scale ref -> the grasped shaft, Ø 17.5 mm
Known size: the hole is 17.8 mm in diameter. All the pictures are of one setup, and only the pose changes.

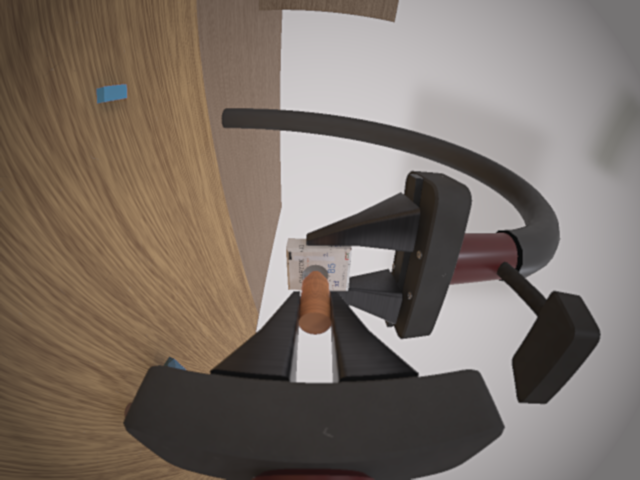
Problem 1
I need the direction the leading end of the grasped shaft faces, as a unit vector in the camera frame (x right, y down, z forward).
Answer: [-0.01, -0.45, 0.89]

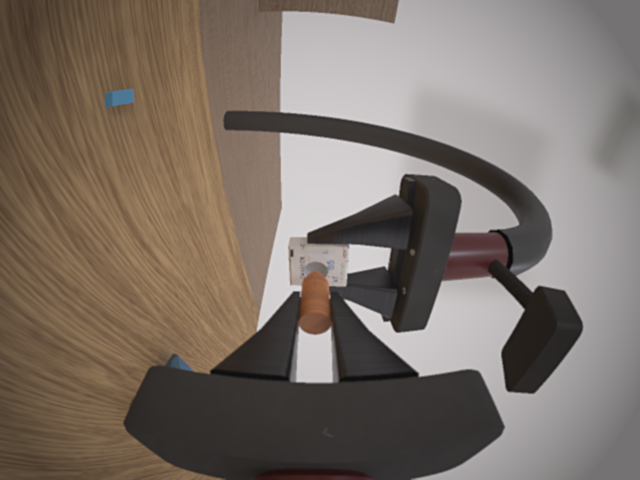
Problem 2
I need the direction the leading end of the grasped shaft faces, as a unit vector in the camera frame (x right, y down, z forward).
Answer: [-0.01, -0.45, 0.89]
